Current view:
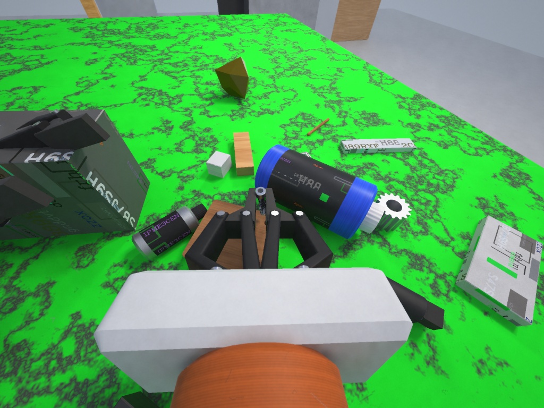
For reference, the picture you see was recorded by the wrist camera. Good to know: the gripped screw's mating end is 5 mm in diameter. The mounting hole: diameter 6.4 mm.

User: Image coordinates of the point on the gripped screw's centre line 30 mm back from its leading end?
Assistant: (260, 190)

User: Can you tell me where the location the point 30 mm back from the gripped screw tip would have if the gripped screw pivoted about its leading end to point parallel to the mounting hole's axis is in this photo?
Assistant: (263, 188)

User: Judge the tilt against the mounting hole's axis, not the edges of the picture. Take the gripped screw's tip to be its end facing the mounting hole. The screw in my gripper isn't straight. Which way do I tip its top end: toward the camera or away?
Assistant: Away from the camera.

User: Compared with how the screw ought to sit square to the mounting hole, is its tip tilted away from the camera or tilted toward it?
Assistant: Away from the camera

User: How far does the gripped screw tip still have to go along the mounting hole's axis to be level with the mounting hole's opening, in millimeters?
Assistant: 8 mm

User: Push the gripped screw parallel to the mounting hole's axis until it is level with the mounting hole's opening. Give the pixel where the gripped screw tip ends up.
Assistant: (263, 218)

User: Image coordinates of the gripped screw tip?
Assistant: (263, 212)

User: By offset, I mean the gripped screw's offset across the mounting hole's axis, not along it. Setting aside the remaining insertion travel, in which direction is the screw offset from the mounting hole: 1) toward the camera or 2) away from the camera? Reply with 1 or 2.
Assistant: 2

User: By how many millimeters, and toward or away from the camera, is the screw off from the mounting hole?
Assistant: 4 mm away from the camera.

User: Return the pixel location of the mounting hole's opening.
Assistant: (268, 222)
